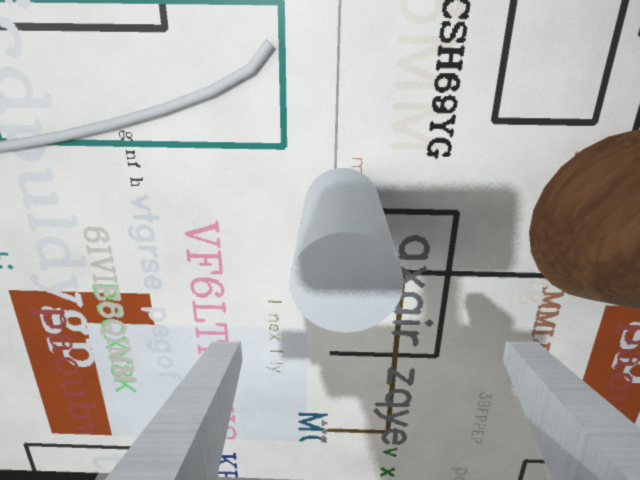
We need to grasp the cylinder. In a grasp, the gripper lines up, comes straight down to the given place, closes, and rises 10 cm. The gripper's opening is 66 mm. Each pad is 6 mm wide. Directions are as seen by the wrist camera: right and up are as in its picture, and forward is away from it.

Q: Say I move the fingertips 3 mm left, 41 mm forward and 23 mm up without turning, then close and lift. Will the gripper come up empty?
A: No.

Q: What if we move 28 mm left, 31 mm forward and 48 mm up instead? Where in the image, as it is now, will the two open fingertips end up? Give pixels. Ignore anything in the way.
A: (171, 179) and (375, 177)

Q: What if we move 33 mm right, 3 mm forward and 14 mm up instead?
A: (368, 294) and (626, 293)

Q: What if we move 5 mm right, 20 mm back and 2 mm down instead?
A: (250, 383) and (571, 384)
